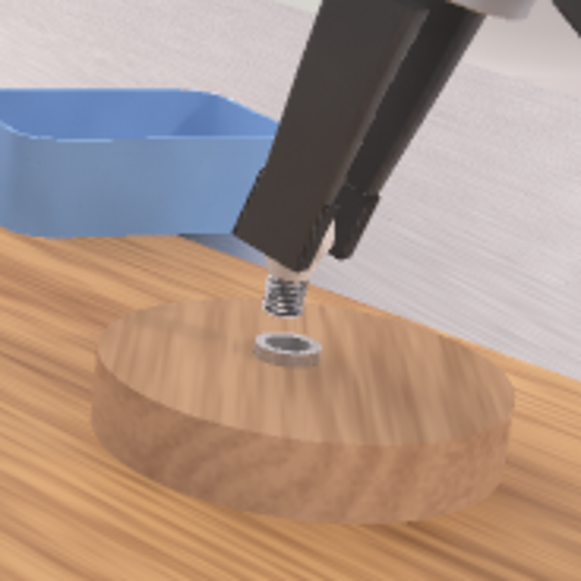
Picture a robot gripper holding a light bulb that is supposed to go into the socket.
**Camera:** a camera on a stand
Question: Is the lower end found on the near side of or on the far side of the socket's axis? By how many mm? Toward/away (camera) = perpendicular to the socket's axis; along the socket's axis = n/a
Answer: Hard to tell from this view: somewhere between 7.0 mm to the near side and 7.0 mm to the far side. A closer look or another angle would help.
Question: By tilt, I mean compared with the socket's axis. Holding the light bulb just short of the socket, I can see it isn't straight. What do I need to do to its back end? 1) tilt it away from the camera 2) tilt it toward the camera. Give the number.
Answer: 1
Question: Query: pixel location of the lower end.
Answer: (282, 310)
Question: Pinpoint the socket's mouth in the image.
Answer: (288, 343)
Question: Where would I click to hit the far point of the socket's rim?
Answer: (289, 336)
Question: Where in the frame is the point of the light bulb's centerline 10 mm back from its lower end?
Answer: (287, 283)
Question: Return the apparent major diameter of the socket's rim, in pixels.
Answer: 47
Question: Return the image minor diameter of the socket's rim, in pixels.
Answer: 15
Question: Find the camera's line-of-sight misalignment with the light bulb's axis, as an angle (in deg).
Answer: 65.6
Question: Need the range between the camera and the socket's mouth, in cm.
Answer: 60.0 cm
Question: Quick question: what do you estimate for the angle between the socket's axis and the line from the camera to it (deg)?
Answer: 71.6
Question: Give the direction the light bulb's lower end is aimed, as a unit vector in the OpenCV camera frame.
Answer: [-0.12, 0.90, 0.41]
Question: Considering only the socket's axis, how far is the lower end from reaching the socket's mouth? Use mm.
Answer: 10.7 mm
